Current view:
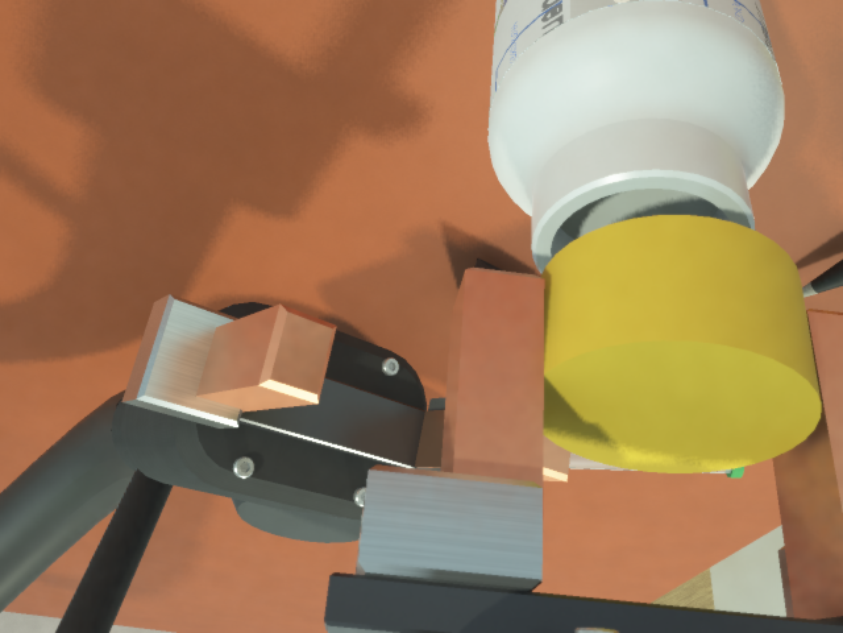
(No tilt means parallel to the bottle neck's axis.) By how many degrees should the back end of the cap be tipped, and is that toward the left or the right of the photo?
3°, toward the right.

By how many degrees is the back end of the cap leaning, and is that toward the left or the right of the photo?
3°, toward the left.

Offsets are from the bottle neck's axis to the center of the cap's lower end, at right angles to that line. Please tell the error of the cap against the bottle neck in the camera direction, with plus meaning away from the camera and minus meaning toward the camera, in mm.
+3.2 mm

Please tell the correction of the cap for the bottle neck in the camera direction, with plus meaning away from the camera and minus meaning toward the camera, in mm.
-3.2 mm

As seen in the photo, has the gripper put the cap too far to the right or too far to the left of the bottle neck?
It has put it too far to the right.

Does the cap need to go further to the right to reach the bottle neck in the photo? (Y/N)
N

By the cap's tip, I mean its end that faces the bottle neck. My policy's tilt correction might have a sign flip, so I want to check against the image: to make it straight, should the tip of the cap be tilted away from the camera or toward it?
The tip should be tilted toward the camera.

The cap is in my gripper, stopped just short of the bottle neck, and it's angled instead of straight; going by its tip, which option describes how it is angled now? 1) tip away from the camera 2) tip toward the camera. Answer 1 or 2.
1

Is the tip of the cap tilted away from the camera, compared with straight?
Yes
